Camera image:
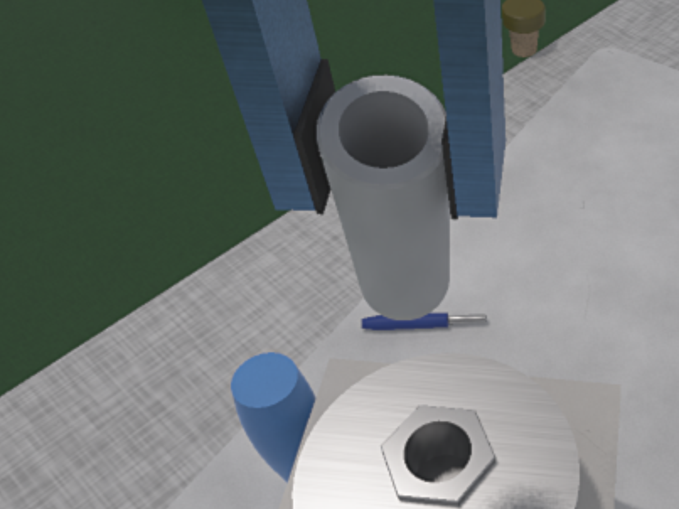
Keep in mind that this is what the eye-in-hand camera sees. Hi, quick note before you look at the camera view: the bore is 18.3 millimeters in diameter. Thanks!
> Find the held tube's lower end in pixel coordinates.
(404, 278)
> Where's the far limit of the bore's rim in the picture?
(431, 421)
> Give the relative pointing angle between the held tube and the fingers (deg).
20
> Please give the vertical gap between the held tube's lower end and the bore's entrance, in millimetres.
72.1
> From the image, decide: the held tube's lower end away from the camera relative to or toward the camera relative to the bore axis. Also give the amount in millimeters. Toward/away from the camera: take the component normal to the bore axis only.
1.3 mm away
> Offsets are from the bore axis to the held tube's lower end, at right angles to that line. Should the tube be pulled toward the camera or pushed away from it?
pulled
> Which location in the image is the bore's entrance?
(437, 451)
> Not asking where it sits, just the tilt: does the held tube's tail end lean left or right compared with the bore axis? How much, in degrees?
1 degree right
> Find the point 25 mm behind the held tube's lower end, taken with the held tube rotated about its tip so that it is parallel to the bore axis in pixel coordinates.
(387, 190)
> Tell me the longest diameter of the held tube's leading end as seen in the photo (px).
90
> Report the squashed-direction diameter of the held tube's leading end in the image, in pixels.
82
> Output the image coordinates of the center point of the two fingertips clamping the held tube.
(396, 178)
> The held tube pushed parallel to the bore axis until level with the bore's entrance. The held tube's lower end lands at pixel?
(438, 446)
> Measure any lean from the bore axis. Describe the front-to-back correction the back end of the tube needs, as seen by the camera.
Leaning away from the camera
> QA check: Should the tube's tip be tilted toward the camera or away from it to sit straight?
The tip should be tilted 20° toward the camera.
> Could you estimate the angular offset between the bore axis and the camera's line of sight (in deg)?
28
